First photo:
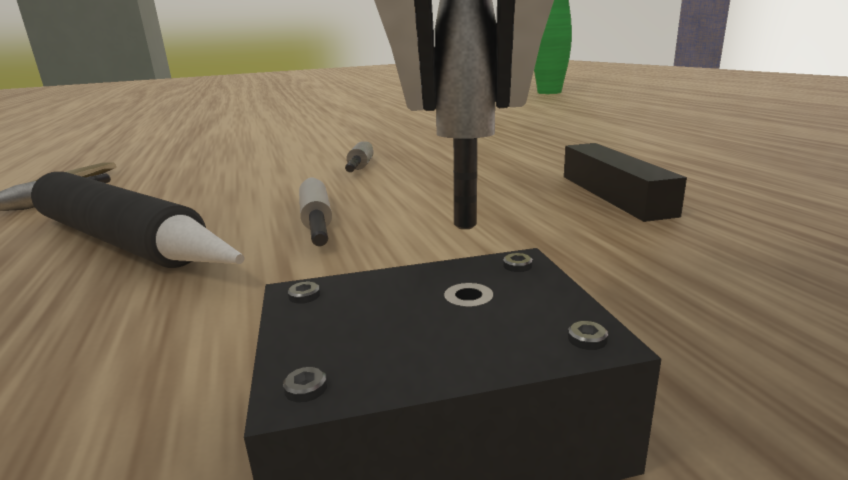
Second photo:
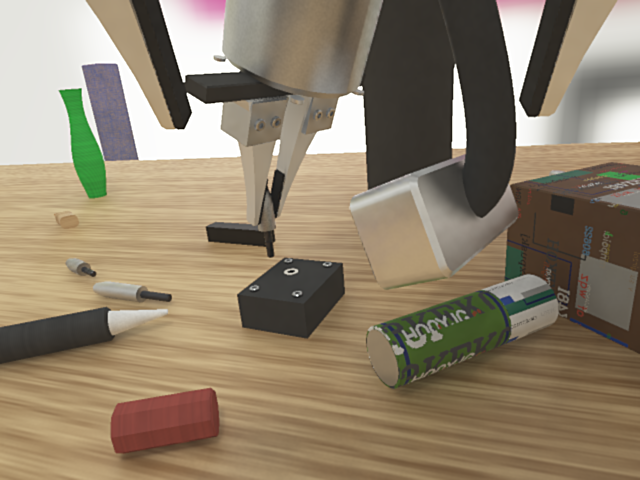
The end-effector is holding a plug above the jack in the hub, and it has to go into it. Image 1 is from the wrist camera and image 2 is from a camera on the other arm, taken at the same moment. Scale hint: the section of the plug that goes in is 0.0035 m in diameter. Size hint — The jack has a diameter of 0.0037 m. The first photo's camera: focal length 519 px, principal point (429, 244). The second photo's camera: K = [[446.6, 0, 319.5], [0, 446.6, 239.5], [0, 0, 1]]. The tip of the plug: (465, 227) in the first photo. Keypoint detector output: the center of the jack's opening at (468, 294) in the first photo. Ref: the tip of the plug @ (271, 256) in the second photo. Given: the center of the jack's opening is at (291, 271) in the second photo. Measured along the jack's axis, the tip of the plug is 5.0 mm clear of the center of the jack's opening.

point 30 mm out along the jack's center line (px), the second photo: (283, 209)
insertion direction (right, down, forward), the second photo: [0.09, 0.94, 0.33]
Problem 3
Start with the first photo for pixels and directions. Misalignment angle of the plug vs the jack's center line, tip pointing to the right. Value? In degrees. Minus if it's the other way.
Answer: -1
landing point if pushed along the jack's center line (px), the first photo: (465, 257)
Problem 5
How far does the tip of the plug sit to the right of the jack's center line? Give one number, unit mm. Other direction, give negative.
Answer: -0.3
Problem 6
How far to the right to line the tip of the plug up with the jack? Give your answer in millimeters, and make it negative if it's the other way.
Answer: +0.3
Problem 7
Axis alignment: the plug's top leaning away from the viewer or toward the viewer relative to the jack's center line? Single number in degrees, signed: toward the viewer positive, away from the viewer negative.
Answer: -2
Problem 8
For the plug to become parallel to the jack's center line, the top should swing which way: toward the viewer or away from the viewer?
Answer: toward
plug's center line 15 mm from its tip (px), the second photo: (266, 226)
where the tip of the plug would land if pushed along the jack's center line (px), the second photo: (272, 266)
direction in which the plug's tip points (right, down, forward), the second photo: [0.10, 0.95, 0.30]
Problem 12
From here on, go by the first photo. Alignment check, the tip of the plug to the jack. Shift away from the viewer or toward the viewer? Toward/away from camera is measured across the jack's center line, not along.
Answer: toward
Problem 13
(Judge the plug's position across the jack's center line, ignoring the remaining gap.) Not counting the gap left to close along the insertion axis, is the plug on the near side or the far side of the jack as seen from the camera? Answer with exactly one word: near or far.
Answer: far
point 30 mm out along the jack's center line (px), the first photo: (464, 56)
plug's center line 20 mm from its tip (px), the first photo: (465, 90)
